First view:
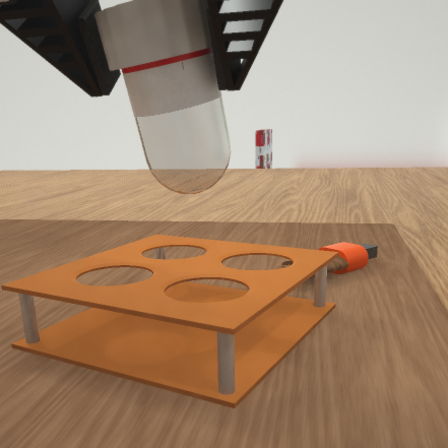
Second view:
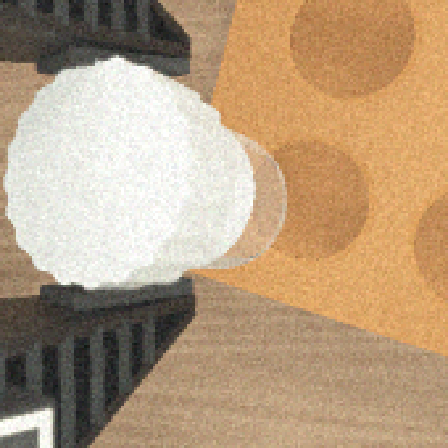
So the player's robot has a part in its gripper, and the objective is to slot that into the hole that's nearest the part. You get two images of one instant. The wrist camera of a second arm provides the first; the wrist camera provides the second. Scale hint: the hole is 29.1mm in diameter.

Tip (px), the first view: (197, 191)
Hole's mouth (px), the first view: (206, 286)
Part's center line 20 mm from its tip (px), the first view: (182, 124)
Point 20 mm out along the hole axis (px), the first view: (204, 228)
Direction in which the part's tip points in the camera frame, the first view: [0.21, 0.87, 0.45]
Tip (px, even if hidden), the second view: (245, 206)
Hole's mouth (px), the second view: (307, 200)
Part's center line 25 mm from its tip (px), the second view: (185, 192)
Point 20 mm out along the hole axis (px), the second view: (292, 203)
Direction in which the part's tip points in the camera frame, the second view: [0.50, 0.14, 0.85]
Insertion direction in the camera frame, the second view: [0.34, 0.00, 0.94]
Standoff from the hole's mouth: 33.1 mm
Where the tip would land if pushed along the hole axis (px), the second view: (278, 200)
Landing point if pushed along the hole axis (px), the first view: (200, 293)
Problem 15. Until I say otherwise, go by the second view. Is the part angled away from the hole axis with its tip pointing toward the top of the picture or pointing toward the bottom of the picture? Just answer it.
Down
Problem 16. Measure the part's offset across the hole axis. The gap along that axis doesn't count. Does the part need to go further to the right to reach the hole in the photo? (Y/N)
Y
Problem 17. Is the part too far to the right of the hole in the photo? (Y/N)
N
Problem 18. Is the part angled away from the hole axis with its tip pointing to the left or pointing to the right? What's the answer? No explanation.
Right
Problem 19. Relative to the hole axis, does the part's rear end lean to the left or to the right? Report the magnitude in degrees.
Left, 10.5°
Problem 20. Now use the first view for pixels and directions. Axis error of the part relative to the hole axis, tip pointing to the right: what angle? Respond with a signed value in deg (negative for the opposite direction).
+10.6
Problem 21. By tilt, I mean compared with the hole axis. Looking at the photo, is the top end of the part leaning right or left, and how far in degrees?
Left, 10.6°
